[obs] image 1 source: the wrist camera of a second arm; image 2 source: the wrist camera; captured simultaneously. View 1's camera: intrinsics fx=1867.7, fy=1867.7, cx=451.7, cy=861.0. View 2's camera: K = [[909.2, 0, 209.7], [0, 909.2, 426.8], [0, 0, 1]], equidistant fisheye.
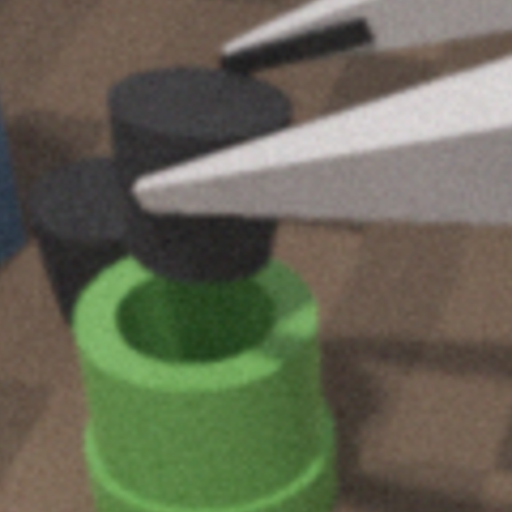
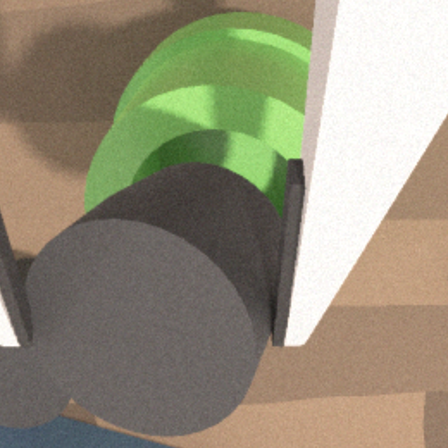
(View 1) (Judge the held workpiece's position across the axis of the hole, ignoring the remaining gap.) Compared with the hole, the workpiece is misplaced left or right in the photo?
Right

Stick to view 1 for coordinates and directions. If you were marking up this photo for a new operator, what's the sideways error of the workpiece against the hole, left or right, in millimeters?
Right, 2 mm

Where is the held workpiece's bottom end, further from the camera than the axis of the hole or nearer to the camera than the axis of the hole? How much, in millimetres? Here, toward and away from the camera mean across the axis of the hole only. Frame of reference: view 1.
1 mm nearer

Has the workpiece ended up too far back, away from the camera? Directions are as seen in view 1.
No

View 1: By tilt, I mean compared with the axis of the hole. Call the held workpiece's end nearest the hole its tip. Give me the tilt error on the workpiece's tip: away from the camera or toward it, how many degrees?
Toward the camera, 9°
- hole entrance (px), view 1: [196, 314]
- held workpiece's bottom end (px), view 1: [200, 251]
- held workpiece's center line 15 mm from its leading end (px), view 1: [200, 165]
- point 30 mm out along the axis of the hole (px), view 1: [178, 160]
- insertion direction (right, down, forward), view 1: [-0.01, 0.61, 0.79]
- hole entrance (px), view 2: [218, 216]
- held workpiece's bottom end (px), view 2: [204, 242]
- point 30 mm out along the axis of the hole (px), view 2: [186, 318]
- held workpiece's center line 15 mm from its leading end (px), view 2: [166, 292]
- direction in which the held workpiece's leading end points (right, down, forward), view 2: [0.32, -0.59, 0.74]
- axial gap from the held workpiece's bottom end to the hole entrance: 13 mm
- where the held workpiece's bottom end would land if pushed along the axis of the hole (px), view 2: [217, 203]
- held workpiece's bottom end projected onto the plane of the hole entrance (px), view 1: [207, 317]

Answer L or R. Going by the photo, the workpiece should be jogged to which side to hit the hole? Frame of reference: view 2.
R

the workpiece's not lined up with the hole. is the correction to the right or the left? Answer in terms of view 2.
to the right
